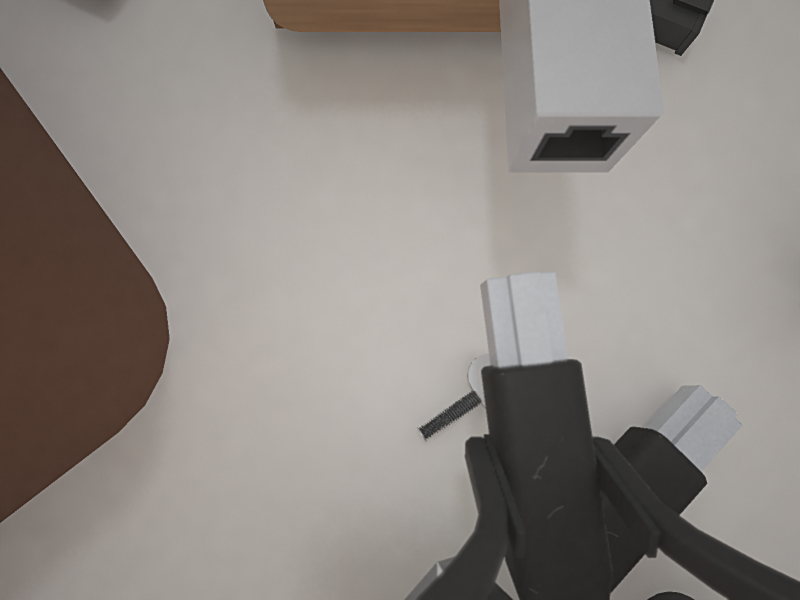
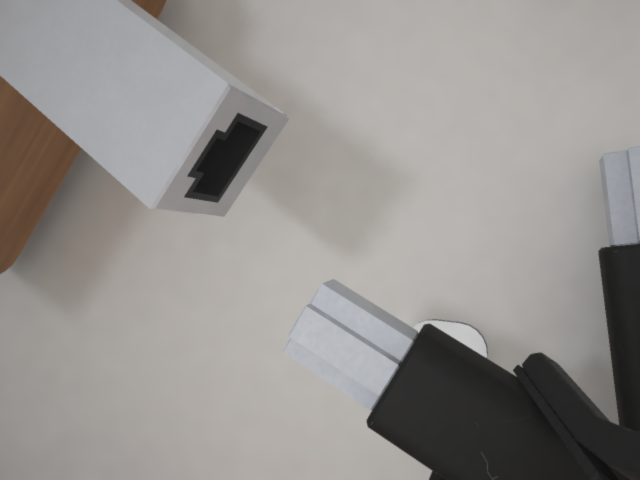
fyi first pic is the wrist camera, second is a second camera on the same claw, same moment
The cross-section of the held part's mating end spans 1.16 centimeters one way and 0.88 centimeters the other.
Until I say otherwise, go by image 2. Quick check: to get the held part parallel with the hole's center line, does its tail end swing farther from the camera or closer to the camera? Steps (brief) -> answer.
If it were straight, the held part would be seen about 76° from end-on
It's seen about 80° from end-on
Its tail end leans 80 - 76 = 4° farther from the camera, so its tip points closer to the camera
Answer: Closer
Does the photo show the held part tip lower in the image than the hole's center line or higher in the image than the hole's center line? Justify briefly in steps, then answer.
Tip at (307, 314), hole at (227, 160)
Gap along the axis ≈ 22.8 mm
Pushed straight in, it lands at (201, 222)
Its miss has a component of 63.3 px down in the image
Scale that way ≈ 6.53 px/mm
Offset = 63.3 / 6.53 = 9.7 mm
Answer: Lower
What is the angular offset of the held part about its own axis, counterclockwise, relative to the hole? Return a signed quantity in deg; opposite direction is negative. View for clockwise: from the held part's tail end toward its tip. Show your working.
Across its tip, its midline runs from (289, 346) to (326, 280)
Matched to the hole, that would run from (289, 346) to (326, 280)
So it's rolled about 0°
Answer: 0
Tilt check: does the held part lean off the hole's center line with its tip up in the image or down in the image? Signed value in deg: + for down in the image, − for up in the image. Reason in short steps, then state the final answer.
Tip at (307, 314)
30 mm back along its center line: (491, 432)
If it were straight, that would be at (476, 460)
The difference has a component of 30.5 px up in the image
At about 7.53 px/mm, that's 30.5 / 7.53 = 4.1 mm
Its tail end leans asin(4.1 / 30) = 8° that way, so its tip points down in the image
Answer: +8
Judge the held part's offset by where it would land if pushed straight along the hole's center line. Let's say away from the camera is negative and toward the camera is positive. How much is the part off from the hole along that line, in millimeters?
-6.6 mm
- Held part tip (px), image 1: (516, 277)
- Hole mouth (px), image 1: (577, 147)
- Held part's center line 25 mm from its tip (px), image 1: (536, 422)
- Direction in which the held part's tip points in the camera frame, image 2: [-0.83, -0.51, 0.22]
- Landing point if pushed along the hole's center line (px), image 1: (509, 158)
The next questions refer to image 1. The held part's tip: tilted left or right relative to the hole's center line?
Left
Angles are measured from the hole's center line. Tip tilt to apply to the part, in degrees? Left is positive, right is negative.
-4°
